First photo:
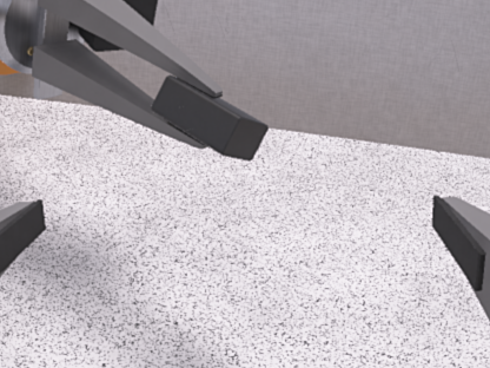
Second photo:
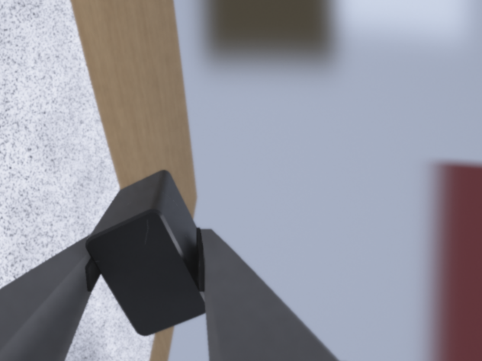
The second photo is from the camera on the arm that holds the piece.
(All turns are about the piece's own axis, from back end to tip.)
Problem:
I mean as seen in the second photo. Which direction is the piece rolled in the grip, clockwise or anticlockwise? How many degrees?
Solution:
anticlockwise, 25°

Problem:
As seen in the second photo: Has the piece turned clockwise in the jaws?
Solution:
no

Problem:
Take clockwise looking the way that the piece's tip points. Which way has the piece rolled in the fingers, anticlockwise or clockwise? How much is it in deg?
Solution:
anticlockwise, 25°

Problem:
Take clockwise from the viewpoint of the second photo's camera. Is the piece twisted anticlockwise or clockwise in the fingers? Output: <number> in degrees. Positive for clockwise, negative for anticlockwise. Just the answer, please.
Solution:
-25
